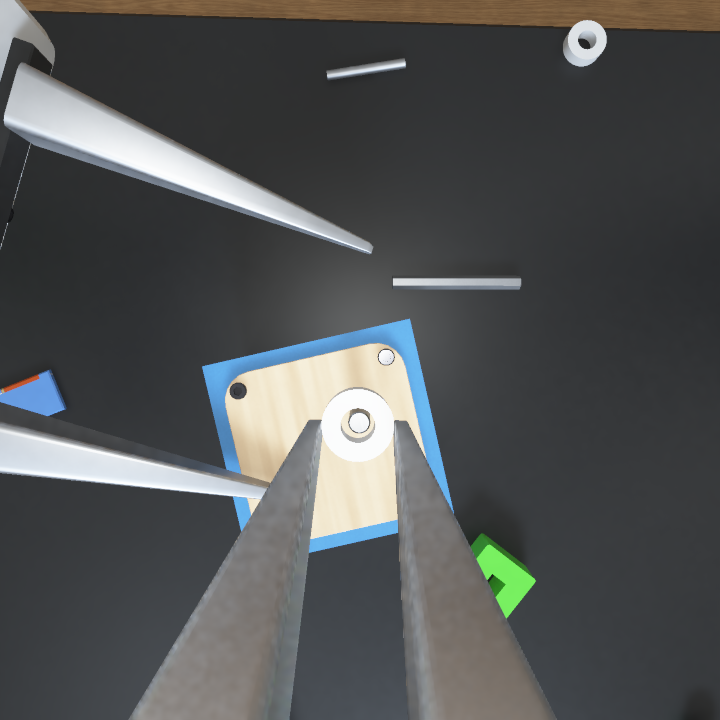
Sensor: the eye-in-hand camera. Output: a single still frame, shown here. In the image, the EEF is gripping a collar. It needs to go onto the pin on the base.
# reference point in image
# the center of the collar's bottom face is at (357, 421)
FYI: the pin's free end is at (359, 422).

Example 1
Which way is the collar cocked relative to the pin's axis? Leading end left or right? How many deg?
Left, 1 deg

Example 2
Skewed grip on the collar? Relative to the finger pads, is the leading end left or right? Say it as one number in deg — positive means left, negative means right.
1

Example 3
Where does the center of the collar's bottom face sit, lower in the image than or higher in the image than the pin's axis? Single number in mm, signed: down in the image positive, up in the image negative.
-5.2

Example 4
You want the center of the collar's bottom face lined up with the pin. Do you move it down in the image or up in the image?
Down
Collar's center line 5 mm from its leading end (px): (357, 424)
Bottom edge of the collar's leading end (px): (357, 455)
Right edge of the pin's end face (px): (368, 422)
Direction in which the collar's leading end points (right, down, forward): [-0.01, -0.04, 1.00]
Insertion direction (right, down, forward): [0.01, -0.04, 1.00]
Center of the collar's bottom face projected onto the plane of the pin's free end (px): (358, 405)
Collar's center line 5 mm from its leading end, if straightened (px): (357, 424)
